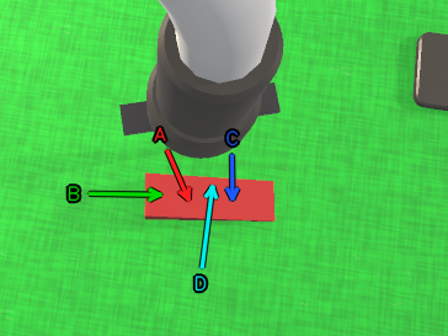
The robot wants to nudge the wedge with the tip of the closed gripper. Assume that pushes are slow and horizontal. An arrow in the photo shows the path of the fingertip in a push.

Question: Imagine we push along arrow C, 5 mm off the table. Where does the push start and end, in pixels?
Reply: From (231, 155) to (232, 198)

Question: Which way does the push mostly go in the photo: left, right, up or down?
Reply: down

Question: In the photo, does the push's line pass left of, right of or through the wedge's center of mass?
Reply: Right of it

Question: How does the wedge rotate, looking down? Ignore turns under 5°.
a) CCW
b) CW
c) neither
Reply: b
